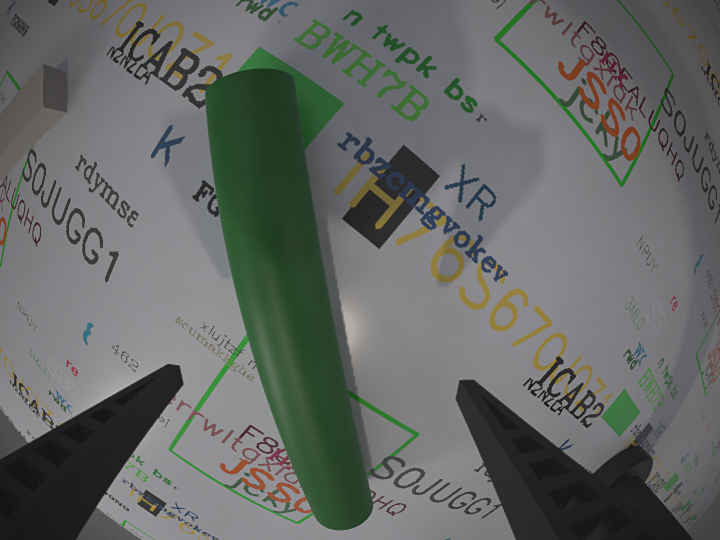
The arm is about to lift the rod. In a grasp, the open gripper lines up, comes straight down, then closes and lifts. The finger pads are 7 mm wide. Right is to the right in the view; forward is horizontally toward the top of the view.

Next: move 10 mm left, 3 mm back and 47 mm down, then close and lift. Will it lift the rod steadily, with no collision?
Yes

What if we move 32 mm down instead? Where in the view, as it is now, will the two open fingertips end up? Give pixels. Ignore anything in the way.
(217, 336) and (433, 346)
